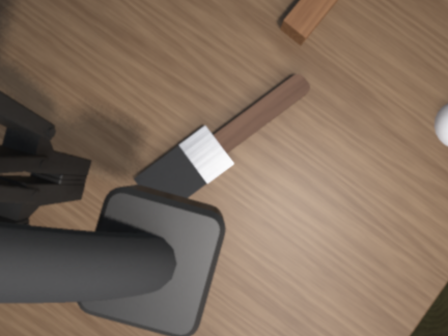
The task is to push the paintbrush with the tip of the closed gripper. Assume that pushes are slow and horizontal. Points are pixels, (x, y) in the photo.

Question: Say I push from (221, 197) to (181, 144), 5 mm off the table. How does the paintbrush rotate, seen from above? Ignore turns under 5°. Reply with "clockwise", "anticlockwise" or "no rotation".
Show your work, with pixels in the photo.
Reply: In the photo, it goes mostly up.
The center of mass is at (216, 147).
The push's line passes left of the center of mass.
Pushing up, left of the center of mass, turns it clockwise.
Answer: clockwise
